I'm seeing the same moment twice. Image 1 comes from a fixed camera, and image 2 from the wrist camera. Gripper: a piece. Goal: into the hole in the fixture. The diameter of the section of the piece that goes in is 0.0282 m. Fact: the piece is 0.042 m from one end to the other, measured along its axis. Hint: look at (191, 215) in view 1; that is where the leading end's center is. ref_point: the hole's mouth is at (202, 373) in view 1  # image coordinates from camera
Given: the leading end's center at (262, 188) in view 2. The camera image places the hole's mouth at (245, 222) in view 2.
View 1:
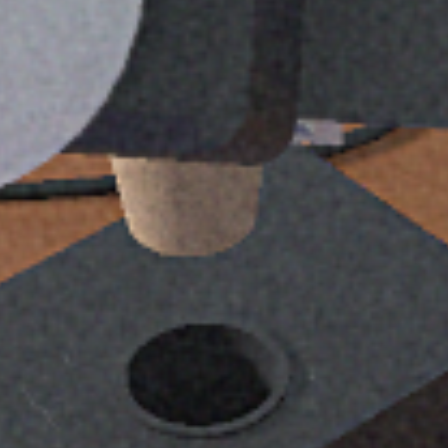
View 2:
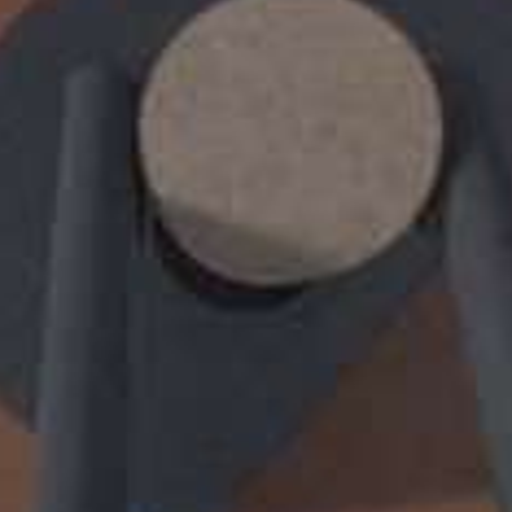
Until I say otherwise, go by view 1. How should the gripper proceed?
It's lined up and straight, so guide it straight in.
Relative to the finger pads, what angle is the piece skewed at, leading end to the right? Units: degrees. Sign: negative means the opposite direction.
0
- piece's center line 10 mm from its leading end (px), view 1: (188, 171)
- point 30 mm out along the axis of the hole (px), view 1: (194, 252)
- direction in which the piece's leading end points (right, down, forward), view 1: [0.03, 0.72, 0.69]
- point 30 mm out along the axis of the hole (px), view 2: (258, 196)
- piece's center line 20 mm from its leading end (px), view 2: (274, 163)
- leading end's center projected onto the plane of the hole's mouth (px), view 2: (245, 223)
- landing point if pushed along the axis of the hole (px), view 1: (201, 374)
